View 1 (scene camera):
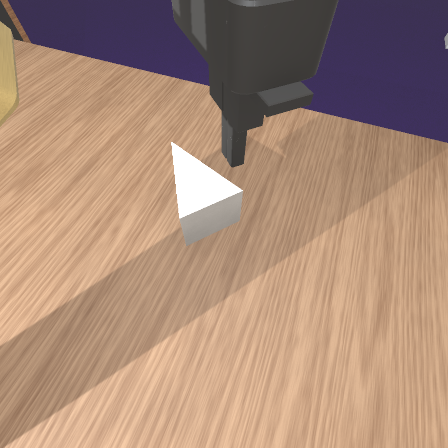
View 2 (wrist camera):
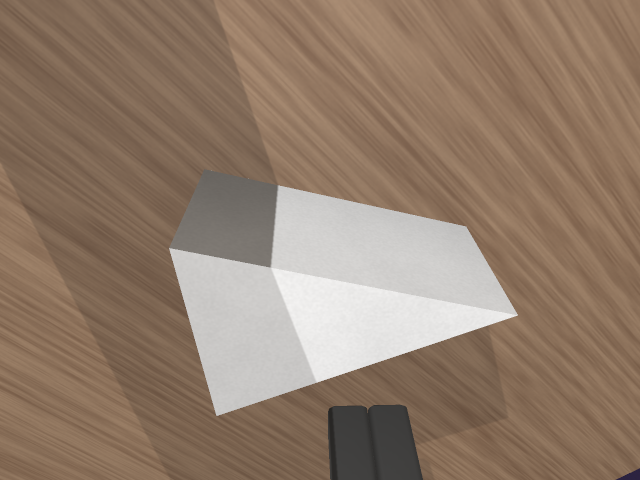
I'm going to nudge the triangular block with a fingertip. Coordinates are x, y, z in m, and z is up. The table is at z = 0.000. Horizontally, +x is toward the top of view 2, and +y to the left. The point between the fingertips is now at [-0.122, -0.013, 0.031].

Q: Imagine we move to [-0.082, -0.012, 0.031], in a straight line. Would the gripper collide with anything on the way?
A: Yes
